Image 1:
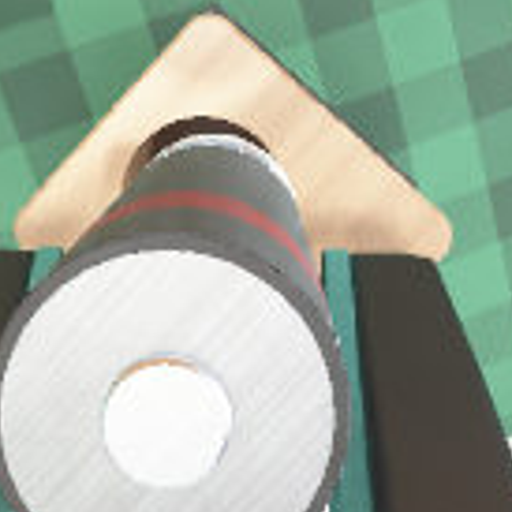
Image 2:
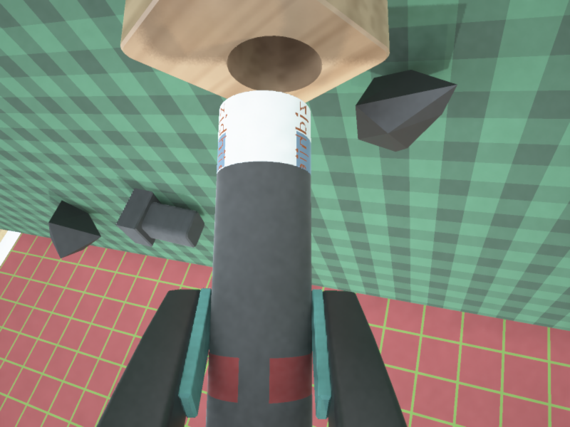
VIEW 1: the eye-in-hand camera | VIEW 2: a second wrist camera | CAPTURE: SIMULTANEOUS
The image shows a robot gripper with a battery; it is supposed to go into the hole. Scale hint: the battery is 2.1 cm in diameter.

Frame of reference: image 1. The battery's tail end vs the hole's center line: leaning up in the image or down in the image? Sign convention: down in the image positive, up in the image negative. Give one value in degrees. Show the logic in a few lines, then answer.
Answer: Leading end at (213, 216)
50 mm back along its center line: (188, 322)
If it were straight, that would be at (194, 331)
The difference has a component of 8.5 px up in the image
At about 12.98 px/mm, that's 8.5 / 12.98 = 0.7 mm
Its tail end leans asin(0.7 / 50) = 1° that way, so its leading end points down in the image
Final answer: -1
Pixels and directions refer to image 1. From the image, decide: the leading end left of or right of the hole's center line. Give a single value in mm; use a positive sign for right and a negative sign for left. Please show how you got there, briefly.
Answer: Leading end at (213, 216), hole at (202, 198)
Gap along the axis ≈ 12.0 mm
Pushed straight in, it lands at (216, 201)
Its miss has a component of 13.6 px right
Scale that way ≈ 7.25 px/mm
Offset = 13.6 / 7.25 = 1.9 mm
Final answer: 1.9
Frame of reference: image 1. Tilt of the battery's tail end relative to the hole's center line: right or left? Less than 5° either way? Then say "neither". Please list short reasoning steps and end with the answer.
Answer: Leading end at (213, 216)
50 mm back along its center line: (188, 322)
If it were straight, that would be at (194, 331)
The difference has a component of 5.4 px left
At about 13.11 px/mm, that's 5.4 / 13.11 = 0.4 mm
Its tail end leans asin(0.4 / 50) = 0° that way
Final answer: neither
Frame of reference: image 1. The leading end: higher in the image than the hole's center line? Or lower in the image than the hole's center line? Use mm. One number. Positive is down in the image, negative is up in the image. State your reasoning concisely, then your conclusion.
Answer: Leading end at (213, 216), hole at (202, 198)
Gap along the axis ≈ 12.0 mm
Pushed straight in, it lands at (216, 201)
Its miss has a component of 3.2 px down in the image
Scale that way ≈ 7.21 px/mm
Offset = 3.2 / 7.21 = 0.4 mm
Final answer: 0.4
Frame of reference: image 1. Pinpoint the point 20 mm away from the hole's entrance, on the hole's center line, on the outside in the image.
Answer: (195, 224)
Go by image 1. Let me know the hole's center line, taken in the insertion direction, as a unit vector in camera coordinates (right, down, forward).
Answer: [0.00, -0.04, 1.00]
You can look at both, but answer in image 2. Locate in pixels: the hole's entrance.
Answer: (274, 67)
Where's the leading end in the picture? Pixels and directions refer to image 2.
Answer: (265, 112)
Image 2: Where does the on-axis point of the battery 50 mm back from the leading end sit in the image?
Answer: (261, 336)
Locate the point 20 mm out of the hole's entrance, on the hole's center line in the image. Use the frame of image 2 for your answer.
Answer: (272, 145)
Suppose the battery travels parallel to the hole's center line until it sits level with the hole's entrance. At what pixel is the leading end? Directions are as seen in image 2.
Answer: (266, 66)
